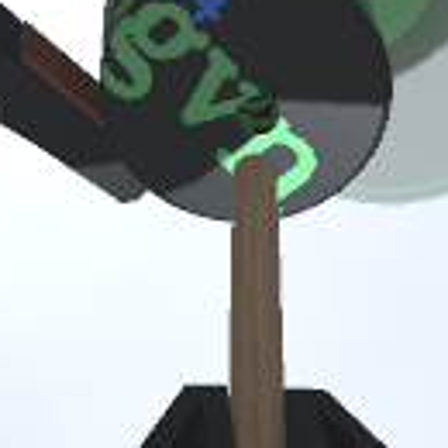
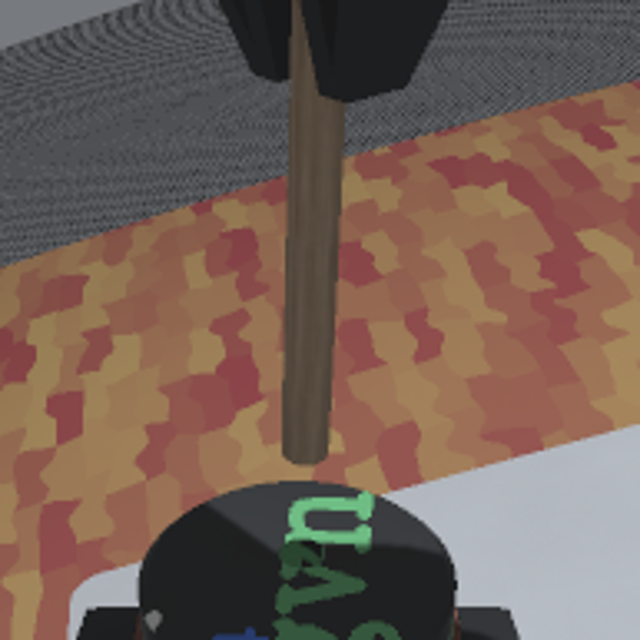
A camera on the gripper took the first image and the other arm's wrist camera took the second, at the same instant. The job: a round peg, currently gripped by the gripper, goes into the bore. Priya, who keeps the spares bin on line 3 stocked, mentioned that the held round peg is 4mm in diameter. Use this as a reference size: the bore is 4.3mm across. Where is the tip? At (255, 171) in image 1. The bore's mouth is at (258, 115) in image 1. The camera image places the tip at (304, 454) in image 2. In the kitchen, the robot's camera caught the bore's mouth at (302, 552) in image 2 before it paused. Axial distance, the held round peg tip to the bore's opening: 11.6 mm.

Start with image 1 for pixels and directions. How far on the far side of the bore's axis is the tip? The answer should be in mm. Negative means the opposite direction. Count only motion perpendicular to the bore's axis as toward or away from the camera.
-0.8
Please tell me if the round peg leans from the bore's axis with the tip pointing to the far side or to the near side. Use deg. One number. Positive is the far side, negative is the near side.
+1
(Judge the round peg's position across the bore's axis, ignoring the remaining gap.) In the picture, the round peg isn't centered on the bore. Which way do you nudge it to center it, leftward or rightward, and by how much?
Rightward, 0.9 mm
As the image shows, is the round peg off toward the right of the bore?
No
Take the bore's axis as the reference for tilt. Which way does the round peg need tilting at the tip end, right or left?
Left
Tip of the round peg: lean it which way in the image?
Left
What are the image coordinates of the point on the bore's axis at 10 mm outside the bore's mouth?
(265, 168)
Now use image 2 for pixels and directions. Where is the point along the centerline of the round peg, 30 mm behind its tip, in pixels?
(316, 121)
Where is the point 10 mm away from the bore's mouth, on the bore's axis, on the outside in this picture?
(301, 462)
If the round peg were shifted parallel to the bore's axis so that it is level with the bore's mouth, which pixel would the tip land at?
(305, 561)
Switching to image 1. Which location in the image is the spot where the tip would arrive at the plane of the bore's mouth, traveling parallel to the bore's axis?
(247, 109)
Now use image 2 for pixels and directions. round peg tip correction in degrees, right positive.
2
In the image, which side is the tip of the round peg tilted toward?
Left
